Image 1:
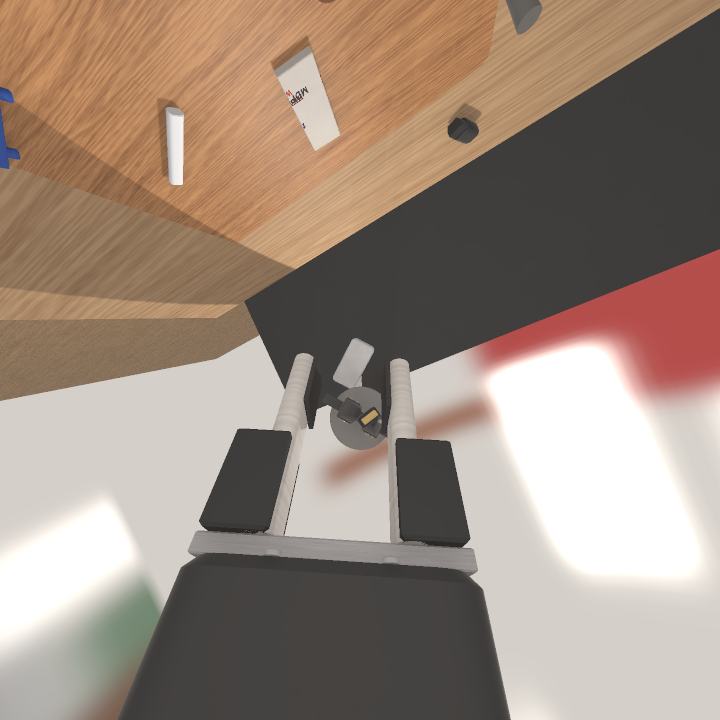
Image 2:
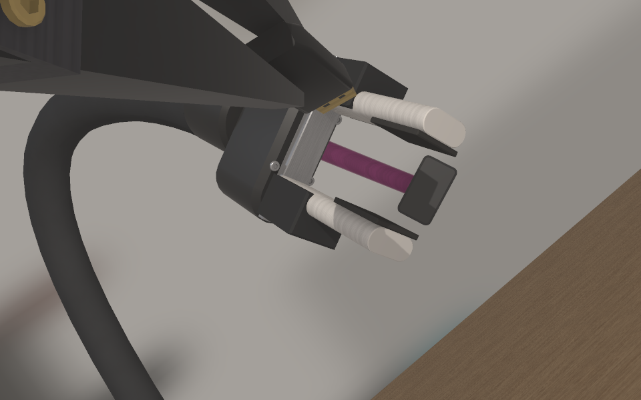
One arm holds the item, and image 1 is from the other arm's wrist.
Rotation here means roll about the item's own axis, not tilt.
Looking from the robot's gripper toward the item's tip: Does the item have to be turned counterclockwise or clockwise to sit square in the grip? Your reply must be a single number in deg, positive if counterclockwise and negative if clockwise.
-25
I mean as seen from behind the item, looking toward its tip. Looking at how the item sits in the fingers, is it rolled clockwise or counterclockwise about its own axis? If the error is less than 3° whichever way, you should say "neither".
counterclockwise
